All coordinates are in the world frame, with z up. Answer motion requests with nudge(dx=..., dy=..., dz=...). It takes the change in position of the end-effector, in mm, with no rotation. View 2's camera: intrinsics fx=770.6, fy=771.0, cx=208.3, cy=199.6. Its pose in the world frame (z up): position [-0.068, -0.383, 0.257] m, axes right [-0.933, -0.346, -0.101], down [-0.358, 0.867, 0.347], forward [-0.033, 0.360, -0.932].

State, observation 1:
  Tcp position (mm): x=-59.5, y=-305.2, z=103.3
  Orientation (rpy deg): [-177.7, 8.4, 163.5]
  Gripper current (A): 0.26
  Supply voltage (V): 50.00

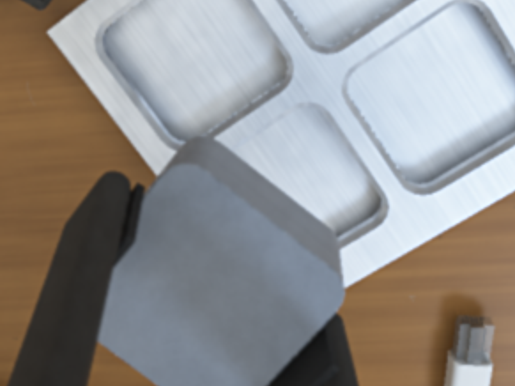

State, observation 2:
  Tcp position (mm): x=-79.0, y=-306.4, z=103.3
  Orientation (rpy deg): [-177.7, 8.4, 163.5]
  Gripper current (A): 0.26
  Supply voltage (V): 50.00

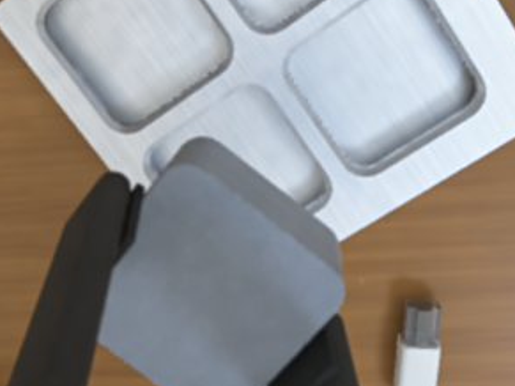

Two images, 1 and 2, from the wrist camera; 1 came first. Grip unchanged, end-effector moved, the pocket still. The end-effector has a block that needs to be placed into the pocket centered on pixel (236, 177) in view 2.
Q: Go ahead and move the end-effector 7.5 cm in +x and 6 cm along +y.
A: nudge(dx=75.0, dy=60.0, dz=0.0)
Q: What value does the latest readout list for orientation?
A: [-177.7, 8.4, 163.5]
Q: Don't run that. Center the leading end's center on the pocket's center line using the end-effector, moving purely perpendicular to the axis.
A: nudge(dx=-1.8, dy=4.5, dz=0.0)
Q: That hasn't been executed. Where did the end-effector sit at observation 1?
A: x=-59.5, y=-305.2, z=103.3
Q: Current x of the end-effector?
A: -79.0
